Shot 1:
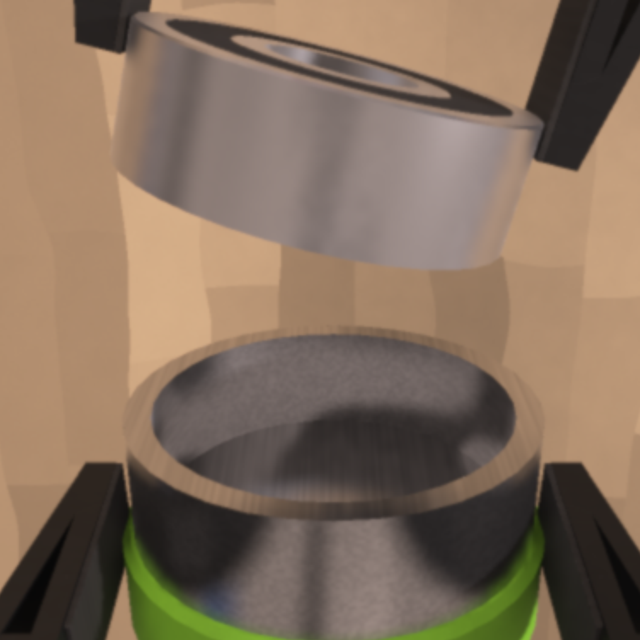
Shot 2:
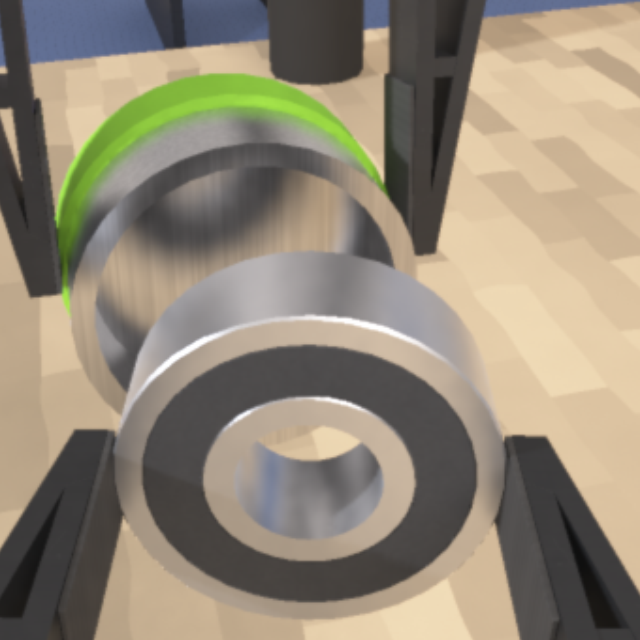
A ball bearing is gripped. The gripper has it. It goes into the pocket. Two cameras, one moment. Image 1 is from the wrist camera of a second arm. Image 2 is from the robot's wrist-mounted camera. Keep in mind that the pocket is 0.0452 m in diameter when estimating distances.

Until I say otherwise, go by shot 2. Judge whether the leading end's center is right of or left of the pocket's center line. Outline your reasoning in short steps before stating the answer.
Leading end at (309, 407), pocket at (250, 309)
Gap along the axis ≈ 26.6 mm
Pushed straight in, it lands at (267, 304)
Its miss has a component of 17.6 px right
Scale that way ≈ 6.77 px/mm
Offset = 17.6 / 6.77 = 2.6 mm
Answer: right
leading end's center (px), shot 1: (310, 194)
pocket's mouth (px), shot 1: (333, 403)
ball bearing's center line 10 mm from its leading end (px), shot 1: (332, 106)
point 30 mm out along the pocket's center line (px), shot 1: (333, 163)
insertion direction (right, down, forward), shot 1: [0.00, 0.91, 0.41]
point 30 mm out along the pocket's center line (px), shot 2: (295, 429)
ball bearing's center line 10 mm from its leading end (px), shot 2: (309, 459)
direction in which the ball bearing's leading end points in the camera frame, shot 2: [0.02, -0.51, 0.86]
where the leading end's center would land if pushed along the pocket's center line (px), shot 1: (313, 404)
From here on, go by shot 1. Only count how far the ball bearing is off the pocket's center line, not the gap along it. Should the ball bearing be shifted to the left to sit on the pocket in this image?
No
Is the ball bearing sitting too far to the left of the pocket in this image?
Yes
